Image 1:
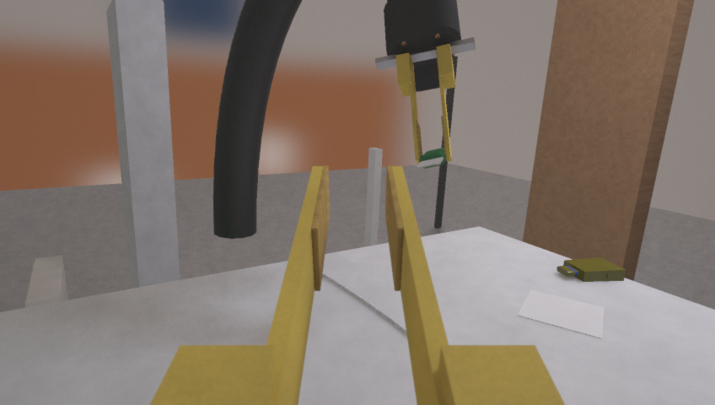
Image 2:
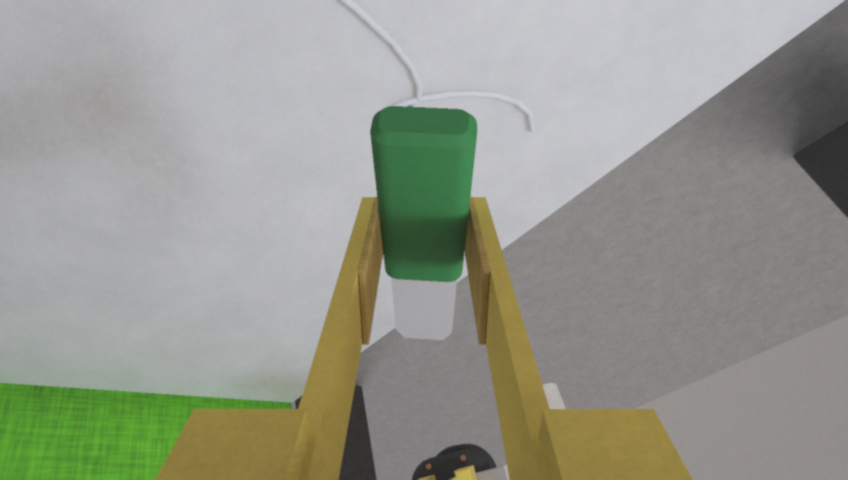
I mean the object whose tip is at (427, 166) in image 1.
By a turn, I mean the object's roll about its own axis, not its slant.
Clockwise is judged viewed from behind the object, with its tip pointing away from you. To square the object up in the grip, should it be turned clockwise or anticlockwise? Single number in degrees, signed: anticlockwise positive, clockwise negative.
+4

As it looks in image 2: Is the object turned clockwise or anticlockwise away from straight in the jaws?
clockwise

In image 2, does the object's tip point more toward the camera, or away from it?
away
